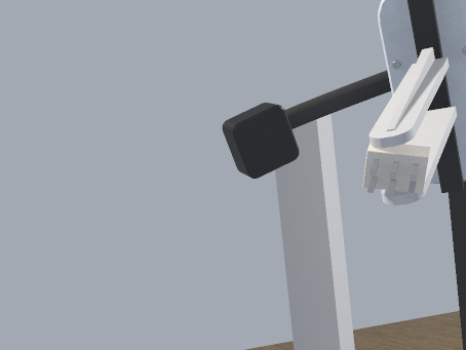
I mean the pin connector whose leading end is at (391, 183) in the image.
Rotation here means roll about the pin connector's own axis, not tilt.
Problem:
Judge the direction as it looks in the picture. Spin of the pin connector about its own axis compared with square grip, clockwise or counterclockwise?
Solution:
clockwise
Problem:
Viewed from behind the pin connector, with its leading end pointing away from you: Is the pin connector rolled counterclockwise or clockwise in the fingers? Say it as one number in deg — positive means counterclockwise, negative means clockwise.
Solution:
+17
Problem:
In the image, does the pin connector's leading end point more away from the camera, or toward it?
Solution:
toward
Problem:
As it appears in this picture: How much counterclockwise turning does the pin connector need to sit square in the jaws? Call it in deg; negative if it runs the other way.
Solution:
+17
